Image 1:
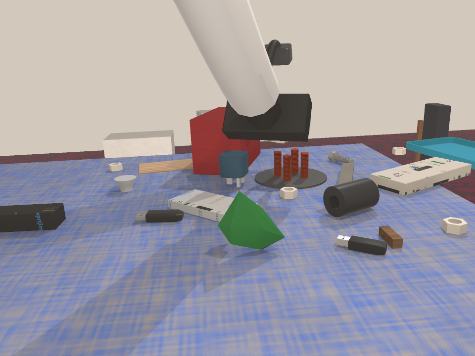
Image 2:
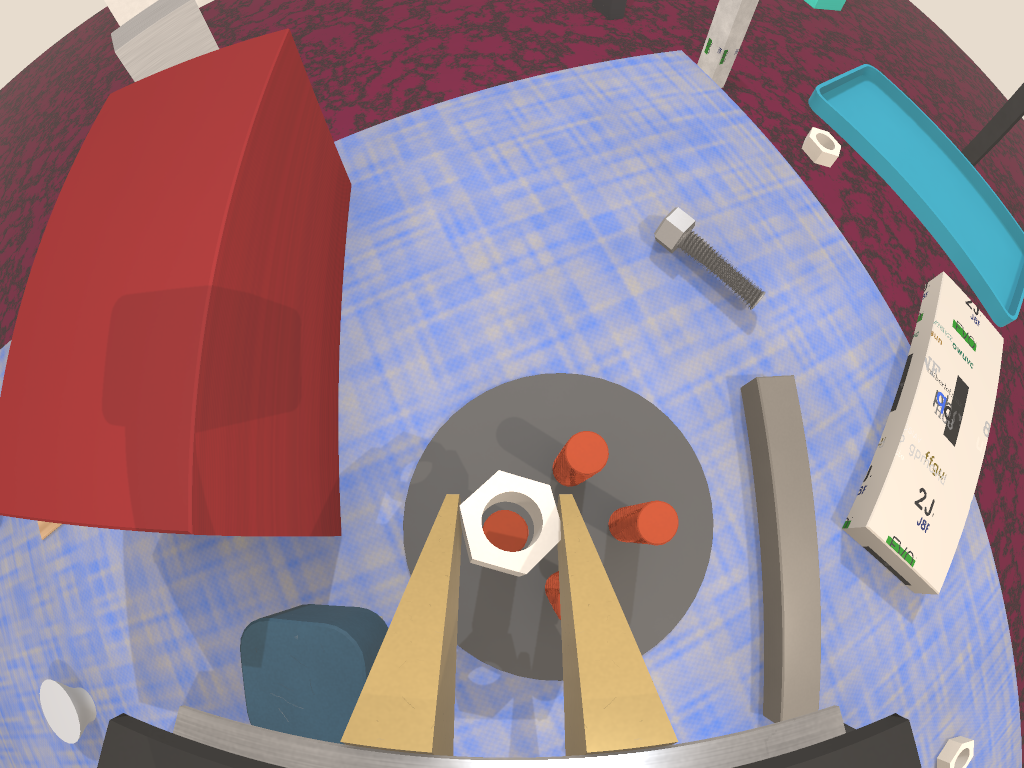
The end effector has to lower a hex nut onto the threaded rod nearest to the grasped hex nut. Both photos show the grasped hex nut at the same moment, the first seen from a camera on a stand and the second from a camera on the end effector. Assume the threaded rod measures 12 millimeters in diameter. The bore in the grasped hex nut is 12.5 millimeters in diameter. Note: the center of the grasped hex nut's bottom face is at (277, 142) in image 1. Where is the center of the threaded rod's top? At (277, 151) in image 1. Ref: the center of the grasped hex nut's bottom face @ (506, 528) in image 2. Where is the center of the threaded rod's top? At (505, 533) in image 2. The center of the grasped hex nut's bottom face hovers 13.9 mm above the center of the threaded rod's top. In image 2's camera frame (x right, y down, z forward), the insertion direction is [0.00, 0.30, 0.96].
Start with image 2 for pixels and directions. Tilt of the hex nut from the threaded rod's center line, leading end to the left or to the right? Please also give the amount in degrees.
7° left
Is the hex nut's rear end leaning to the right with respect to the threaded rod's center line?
yes
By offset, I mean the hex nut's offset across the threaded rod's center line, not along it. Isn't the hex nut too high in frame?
Yes
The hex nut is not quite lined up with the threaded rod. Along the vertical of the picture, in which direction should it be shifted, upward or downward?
Downward
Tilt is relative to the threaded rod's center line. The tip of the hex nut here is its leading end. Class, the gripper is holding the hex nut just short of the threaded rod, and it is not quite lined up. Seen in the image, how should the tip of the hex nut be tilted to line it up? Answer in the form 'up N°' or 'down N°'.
up 9°
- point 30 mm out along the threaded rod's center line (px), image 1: (277, 131)
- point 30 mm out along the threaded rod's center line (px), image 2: (503, 535)
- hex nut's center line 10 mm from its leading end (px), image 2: (512, 521)
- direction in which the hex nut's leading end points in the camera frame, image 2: [-0.12, 0.44, 0.89]
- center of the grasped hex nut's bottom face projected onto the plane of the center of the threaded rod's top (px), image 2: (506, 528)
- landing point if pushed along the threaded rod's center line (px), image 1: (278, 151)
